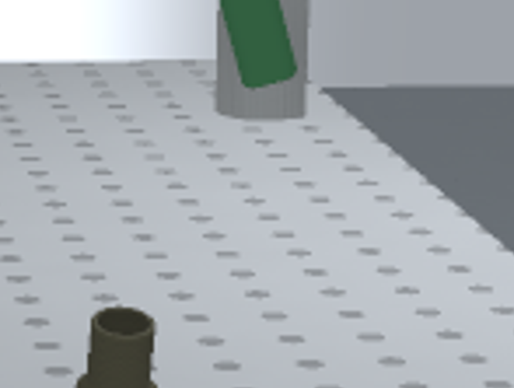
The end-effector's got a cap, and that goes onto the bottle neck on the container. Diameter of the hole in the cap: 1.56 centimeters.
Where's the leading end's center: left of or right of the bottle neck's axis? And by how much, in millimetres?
25 mm right
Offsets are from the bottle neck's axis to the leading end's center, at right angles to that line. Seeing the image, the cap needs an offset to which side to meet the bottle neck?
The left
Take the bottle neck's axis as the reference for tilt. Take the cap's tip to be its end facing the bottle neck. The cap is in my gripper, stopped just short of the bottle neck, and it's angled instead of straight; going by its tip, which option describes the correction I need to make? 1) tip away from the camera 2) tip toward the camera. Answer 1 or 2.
1
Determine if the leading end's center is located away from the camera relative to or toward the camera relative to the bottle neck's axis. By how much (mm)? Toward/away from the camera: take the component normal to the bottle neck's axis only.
11 mm away
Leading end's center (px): (260, 111)
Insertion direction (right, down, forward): [-0.09, 0.87, 0.48]
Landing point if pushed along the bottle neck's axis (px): (237, 308)
